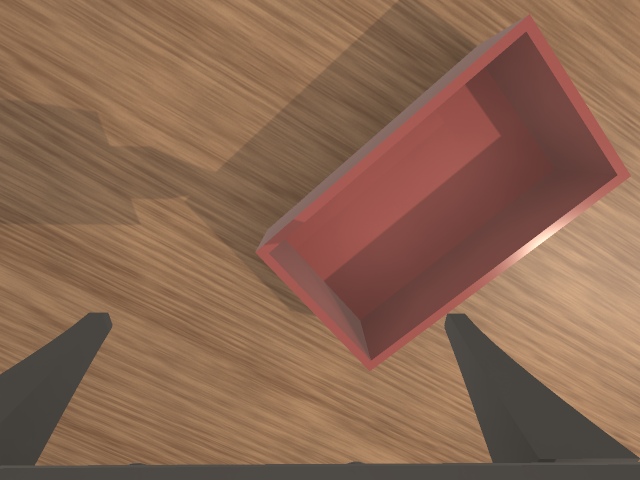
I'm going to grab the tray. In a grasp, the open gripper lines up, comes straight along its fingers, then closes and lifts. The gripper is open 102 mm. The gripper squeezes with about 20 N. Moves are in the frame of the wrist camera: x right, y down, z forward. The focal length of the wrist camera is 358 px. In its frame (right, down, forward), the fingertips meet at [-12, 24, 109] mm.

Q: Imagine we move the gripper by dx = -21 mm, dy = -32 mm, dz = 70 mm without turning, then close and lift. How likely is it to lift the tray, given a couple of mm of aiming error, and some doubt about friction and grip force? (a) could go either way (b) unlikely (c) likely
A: c

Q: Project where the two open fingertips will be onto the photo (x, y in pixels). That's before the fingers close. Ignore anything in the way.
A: [150, 222] and [355, 224]

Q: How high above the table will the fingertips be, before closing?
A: 11 mm
